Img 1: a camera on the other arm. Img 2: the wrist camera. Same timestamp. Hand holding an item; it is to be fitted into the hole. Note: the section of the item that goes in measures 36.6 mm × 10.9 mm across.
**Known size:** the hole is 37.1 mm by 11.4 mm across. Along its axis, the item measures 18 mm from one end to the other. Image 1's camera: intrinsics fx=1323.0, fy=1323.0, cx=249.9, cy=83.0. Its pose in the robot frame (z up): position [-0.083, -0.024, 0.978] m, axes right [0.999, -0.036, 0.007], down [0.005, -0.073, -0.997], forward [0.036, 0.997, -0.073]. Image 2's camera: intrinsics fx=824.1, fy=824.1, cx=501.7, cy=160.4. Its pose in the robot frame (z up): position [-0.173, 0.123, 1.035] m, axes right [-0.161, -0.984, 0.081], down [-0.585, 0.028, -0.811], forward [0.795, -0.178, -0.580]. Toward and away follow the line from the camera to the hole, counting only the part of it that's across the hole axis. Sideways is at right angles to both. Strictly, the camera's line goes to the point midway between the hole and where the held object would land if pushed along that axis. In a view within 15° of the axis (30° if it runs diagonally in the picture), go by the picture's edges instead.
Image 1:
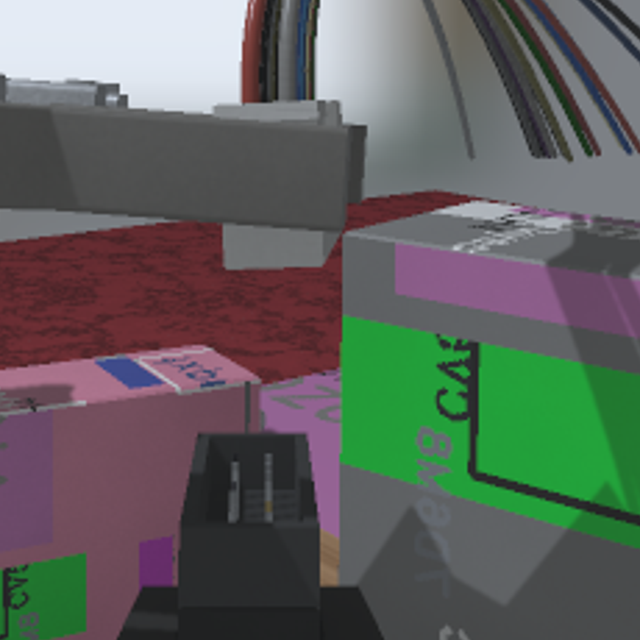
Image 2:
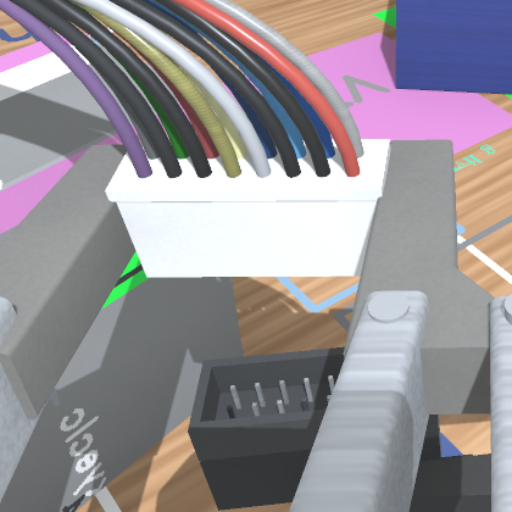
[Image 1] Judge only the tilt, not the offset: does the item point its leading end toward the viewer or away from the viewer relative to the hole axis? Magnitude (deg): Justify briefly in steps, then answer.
If it were straight, the item would be seen about 84° from end-on
It's seen about 84° from end-on
Its tail end leans 84 - 84 = 0°
Answer: 0°

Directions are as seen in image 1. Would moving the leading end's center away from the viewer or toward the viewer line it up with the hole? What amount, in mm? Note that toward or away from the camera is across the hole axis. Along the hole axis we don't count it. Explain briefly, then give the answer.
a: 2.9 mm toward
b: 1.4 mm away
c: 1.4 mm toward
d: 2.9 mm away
Image 1: leading end at (289, 249), hole at (251, 473)
Image 2: leading end at (275, 252), hole at (316, 382)
Let g be the gap along the axis, d the offset away from image 1's camera, and s the offset to the right in image 1
s ≈ 4.7 mm
In image 1 it looks 26.3 mm out along the axis: 0.96 g + 0.26 d = 26.3
In image 2 it looks -1.7 mm across the axis (right is positive): -0.97 d + 0.24 s = -1.7
Solving: g = 26.6 mm, d = 2.9 mm
Answer: a

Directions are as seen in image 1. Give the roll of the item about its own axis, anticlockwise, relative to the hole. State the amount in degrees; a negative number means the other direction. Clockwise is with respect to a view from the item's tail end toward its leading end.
-7

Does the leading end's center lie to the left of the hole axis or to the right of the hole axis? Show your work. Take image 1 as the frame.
Leading end at (289, 249), hole at (251, 473)
Gap along the axis ≈ 26.5 mm
Pushed straight in, it lands at (289, 467)
Its miss has a component of 38.7 px to the right
Scale that way ≈ 8.27 px/mm
Offset = 38.7 / 8.27 = 4.7 mm
Answer: right

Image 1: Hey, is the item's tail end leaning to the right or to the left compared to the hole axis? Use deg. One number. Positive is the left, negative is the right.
3
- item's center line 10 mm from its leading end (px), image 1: (285, 168)
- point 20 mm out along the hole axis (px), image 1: (251, 306)
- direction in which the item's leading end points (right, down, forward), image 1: [0.05, 1.00, -0.02]
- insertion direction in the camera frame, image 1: [0.00, 1.00, -0.02]
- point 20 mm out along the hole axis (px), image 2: (298, 301)
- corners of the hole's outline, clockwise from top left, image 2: (211, 367), (423, 346), (425, 398), (200, 421)
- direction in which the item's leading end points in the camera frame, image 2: [0.00, 0.77, 0.64]
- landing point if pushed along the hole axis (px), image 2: (301, 362)

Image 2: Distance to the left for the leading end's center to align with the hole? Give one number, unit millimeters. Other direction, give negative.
-1.7
